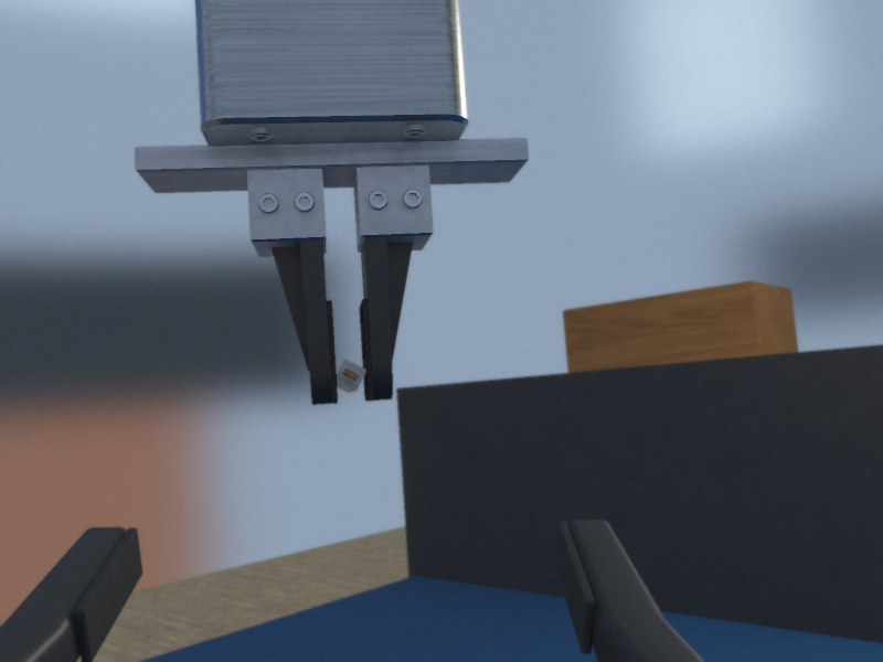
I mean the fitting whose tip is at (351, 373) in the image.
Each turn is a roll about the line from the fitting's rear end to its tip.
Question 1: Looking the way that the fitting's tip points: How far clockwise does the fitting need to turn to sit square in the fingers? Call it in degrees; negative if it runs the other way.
+31
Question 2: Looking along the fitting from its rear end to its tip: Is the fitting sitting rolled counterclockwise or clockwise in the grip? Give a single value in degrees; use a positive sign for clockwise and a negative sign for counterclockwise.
-31
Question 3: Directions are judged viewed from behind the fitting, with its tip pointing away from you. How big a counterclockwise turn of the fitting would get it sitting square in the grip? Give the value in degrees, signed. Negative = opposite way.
-31
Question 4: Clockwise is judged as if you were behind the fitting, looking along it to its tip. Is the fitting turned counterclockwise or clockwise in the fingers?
Counterclockwise
